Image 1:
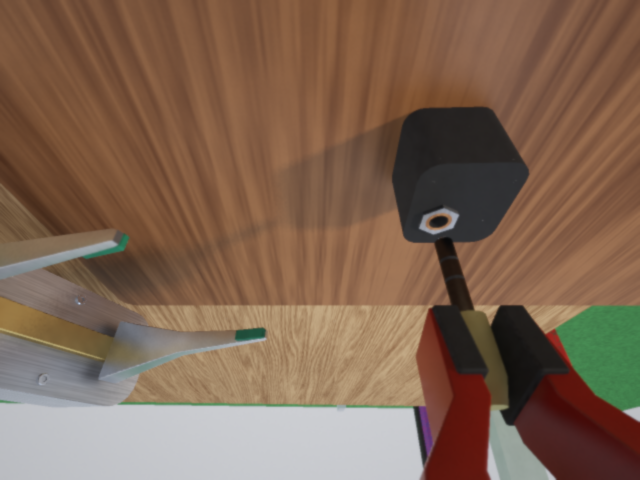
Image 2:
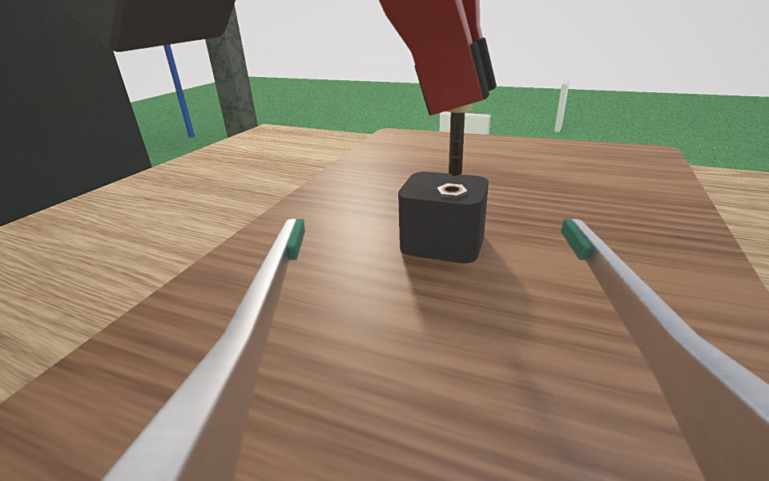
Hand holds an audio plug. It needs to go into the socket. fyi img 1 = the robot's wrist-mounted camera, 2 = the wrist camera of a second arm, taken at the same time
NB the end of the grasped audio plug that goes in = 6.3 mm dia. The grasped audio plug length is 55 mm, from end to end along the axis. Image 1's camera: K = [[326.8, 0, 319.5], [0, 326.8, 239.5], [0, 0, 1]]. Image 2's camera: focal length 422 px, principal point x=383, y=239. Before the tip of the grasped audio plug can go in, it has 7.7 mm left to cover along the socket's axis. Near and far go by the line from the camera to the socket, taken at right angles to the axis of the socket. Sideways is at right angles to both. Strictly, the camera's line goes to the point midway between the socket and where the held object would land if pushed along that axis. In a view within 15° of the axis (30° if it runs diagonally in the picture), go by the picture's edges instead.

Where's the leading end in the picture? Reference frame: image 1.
x=442, y=240

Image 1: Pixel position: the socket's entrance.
x=438, y=221

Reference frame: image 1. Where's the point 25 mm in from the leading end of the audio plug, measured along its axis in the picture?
x=461, y=303

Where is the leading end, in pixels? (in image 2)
x=455, y=174

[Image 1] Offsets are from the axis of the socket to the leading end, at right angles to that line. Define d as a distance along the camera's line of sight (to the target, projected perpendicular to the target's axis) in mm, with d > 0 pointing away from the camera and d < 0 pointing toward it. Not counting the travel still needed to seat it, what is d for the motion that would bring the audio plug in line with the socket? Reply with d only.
-1.1

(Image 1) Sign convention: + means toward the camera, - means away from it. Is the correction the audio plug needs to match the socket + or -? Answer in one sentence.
The correction is +.

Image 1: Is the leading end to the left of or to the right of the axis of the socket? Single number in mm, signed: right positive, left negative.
-0.5

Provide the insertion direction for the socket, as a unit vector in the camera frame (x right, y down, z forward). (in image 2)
[0.04, 0.87, 0.50]

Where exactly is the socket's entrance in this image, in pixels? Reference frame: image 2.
x=452, y=189

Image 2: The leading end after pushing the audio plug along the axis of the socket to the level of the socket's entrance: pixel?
x=454, y=189

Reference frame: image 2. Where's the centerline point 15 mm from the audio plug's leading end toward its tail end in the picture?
x=456, y=143

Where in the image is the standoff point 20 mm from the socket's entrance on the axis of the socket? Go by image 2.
x=453, y=148

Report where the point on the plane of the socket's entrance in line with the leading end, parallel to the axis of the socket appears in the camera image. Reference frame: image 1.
x=437, y=224
